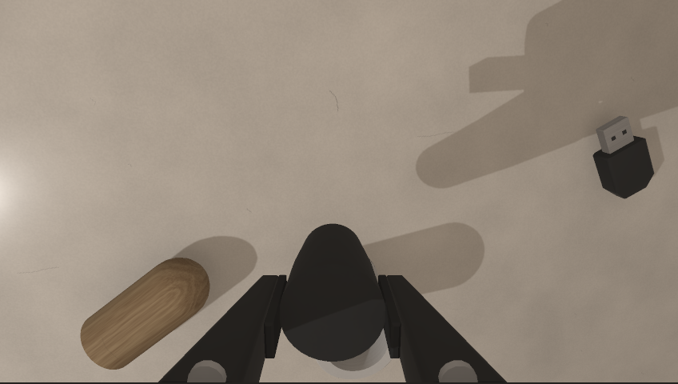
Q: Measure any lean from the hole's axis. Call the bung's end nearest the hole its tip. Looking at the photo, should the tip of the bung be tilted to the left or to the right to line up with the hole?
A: To the left.

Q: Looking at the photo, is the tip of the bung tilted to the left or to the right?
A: To the right.

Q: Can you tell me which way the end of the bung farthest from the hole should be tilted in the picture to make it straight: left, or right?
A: Right

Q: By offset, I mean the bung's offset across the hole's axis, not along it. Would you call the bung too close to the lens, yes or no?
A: Yes

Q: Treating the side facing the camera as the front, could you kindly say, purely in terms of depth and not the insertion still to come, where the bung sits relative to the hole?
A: In front of it

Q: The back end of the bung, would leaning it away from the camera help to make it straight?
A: Yes

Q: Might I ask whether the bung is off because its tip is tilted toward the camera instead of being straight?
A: No

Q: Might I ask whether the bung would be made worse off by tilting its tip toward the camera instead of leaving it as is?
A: No
